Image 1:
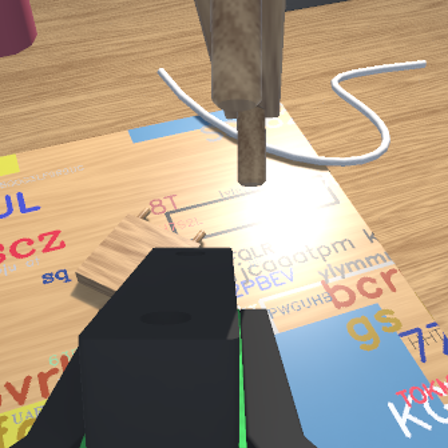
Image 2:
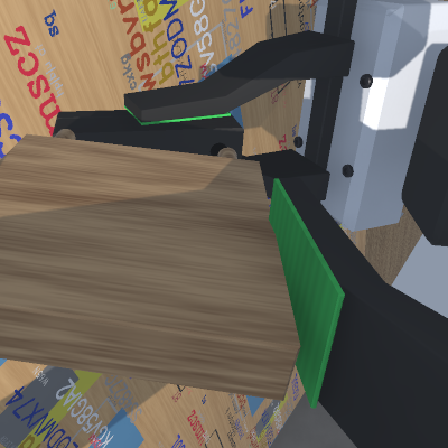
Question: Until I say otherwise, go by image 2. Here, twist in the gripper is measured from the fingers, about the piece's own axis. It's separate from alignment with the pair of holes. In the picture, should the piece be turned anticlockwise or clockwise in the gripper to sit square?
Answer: anticlockwise
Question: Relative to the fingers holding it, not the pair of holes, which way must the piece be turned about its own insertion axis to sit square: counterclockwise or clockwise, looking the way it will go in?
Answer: Counterclockwise
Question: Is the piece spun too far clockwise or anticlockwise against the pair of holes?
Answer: clockwise
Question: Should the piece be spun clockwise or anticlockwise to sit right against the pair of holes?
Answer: anticlockwise
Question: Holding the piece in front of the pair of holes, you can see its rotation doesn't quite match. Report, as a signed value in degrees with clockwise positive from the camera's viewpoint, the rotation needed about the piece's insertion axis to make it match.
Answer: -4.6 degrees
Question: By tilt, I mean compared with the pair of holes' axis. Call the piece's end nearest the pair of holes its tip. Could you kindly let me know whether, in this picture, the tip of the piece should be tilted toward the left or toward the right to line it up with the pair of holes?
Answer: The tip should be tilted toward the left.
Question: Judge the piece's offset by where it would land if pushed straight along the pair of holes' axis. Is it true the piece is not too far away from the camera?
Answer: Yes
